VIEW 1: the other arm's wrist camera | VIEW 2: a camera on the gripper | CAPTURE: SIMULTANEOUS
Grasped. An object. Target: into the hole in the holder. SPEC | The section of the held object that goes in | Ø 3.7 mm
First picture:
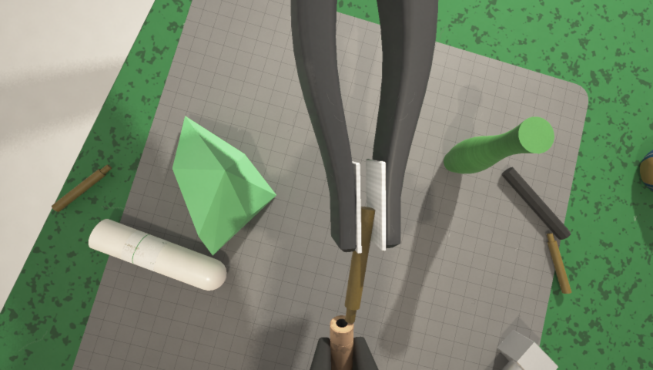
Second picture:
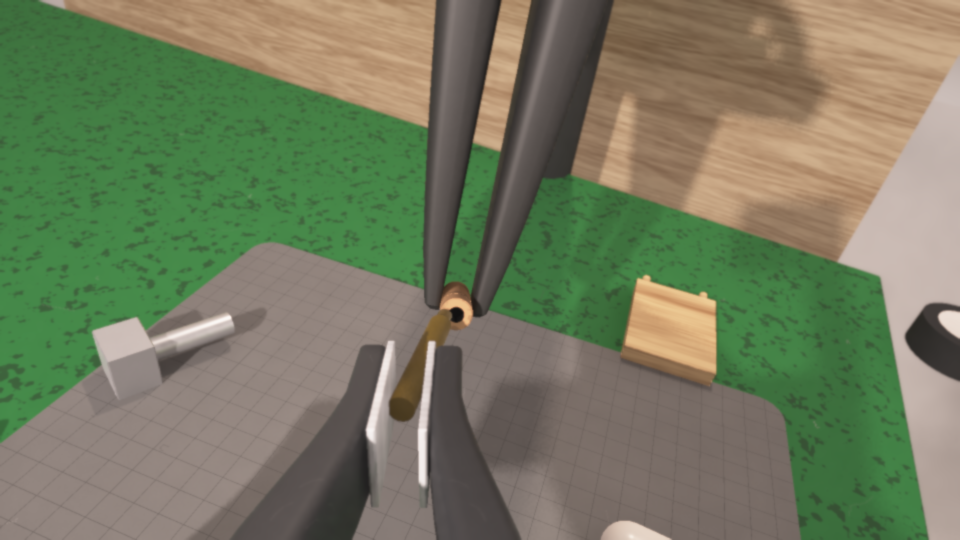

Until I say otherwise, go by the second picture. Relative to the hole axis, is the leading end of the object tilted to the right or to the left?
right
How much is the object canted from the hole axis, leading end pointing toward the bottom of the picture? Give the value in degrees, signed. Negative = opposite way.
-12
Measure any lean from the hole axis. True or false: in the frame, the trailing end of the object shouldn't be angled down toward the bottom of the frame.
True
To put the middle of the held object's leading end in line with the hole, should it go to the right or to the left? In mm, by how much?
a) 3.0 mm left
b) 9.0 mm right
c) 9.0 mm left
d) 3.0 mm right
d
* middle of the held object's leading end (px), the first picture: (349, 320)
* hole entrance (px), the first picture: (341, 323)
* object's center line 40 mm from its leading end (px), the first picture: (366, 215)
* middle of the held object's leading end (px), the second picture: (444, 314)
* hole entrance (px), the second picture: (456, 314)
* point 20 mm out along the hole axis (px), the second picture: (457, 335)
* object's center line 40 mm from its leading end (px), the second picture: (404, 401)
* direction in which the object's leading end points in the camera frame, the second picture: [0.15, -0.37, 0.92]
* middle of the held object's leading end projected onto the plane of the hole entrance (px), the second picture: (444, 314)
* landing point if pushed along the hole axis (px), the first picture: (349, 322)
